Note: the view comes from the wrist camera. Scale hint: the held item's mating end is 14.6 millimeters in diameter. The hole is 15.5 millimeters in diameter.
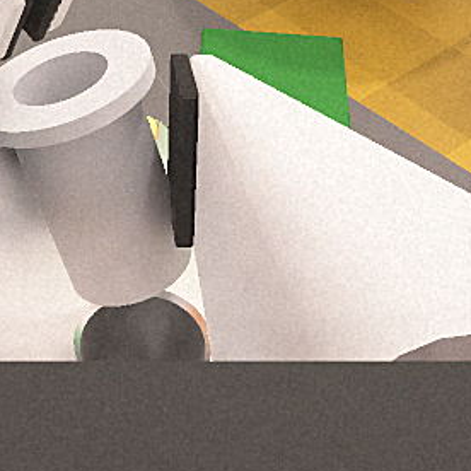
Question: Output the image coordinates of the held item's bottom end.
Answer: (131, 263)
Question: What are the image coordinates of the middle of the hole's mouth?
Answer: (142, 341)
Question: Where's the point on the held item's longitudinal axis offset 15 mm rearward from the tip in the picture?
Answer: (91, 159)
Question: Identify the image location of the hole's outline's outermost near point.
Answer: (140, 394)
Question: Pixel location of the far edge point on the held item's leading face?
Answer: (136, 224)
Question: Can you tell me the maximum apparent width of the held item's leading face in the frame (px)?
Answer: 125 px
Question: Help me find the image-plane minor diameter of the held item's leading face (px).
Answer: 75 px
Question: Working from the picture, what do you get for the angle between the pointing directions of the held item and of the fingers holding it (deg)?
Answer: 80 degrees
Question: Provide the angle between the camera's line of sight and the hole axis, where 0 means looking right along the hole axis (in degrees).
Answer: 36 degrees
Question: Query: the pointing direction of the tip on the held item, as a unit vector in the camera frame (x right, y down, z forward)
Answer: [0.31, 0.81, 0.49]
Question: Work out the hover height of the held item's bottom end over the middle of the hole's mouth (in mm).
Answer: 11.8 mm
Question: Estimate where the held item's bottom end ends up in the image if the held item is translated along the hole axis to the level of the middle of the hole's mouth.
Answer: (129, 324)
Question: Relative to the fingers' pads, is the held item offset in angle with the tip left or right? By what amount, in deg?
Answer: right, 18 degrees
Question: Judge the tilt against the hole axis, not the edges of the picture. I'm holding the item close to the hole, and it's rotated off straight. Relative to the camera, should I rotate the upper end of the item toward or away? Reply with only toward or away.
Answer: toward
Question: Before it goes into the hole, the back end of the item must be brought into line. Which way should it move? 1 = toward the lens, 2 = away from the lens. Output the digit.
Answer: 1
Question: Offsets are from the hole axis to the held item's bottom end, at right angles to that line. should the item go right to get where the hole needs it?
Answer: yes
